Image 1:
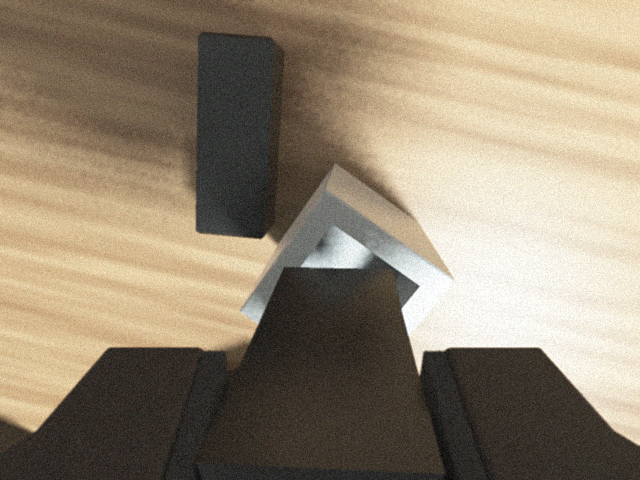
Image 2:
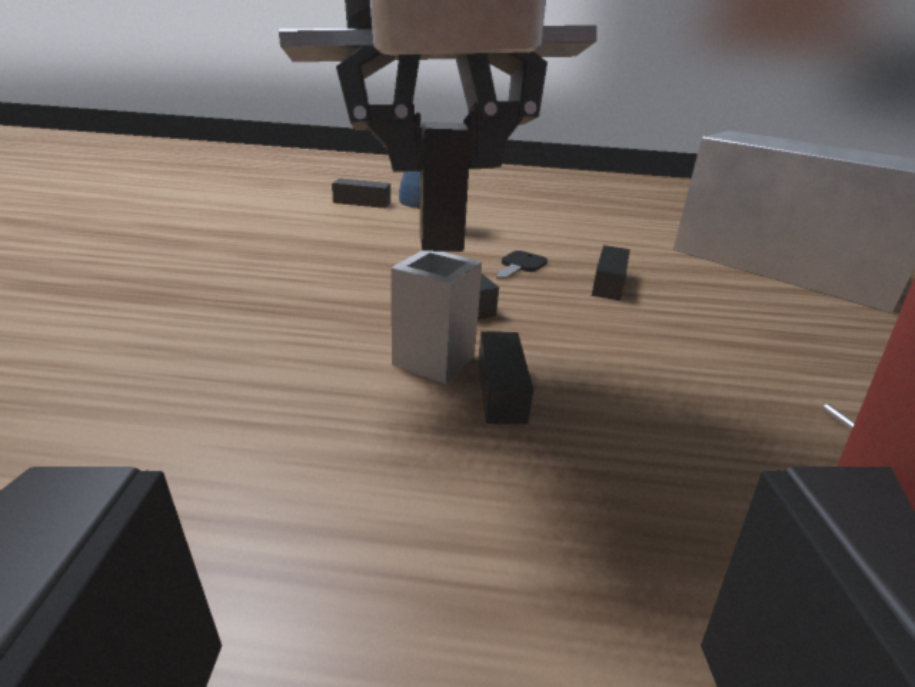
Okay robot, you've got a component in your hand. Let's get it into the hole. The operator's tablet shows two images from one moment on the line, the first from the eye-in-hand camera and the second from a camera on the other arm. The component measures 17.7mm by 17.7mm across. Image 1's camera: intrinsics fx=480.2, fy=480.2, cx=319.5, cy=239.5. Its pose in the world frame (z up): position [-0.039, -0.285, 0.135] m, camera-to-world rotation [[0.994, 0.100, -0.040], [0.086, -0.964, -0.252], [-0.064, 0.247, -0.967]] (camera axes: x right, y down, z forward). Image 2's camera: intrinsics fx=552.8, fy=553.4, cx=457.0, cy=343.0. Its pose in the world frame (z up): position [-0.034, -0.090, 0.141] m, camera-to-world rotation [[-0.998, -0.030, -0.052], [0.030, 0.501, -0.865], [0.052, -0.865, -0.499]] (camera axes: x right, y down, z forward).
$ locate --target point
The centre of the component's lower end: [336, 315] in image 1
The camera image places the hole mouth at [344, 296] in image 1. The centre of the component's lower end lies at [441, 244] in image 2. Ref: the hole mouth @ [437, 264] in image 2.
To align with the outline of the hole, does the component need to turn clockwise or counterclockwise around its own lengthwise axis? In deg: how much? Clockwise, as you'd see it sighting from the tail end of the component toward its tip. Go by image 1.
Clockwise, 35°

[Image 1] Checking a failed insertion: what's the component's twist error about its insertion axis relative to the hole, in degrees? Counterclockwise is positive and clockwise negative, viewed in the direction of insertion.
35°

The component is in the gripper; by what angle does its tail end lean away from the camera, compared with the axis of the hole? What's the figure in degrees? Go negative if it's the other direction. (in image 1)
0

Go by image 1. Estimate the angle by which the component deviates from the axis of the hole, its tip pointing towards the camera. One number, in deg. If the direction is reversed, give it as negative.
0

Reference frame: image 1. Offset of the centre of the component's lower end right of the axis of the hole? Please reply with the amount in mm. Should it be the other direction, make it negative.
-1.2

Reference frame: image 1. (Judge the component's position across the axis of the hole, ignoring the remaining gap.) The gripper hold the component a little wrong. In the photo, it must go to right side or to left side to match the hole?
Right side

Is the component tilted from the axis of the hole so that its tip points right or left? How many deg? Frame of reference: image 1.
0°
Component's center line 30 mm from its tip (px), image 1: [328, 423]
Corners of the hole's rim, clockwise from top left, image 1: [332, 223], [420, 286], [356, 364], [271, 307]
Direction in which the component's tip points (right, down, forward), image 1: [0.06, -0.25, 0.97]
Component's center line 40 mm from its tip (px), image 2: [444, 148]
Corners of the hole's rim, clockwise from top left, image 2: [405, 266], [429, 252], [468, 262], [446, 276]
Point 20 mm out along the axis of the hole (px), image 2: [439, 219]
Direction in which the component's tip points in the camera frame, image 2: [-0.05, 0.86, 0.50]
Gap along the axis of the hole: 8.8 mm
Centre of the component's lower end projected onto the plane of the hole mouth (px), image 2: [440, 264]
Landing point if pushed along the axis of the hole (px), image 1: [338, 297]
